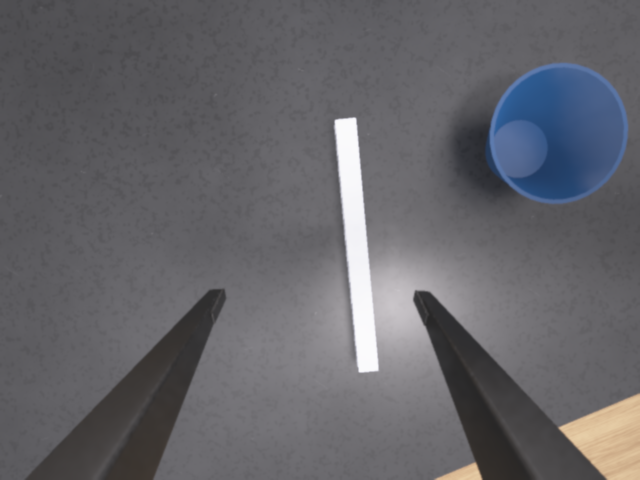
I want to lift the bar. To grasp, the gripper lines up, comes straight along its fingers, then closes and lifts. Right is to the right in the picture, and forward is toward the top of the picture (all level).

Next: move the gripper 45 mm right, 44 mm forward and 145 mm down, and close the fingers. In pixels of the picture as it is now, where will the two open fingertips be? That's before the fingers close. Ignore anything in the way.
[316, 215] and [410, 216]

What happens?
It's held firmly, and lifts cleanly.

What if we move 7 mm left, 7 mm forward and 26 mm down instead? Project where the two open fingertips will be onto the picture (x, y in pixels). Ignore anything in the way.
[228, 271] and [388, 273]

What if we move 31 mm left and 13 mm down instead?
[178, 287] and [351, 288]
